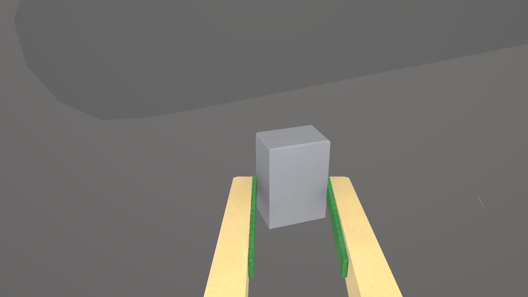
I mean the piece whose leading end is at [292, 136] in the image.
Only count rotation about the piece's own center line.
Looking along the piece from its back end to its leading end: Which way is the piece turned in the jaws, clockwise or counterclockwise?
Clockwise

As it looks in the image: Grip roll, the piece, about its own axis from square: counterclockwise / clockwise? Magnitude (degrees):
Counterclockwise, 19°
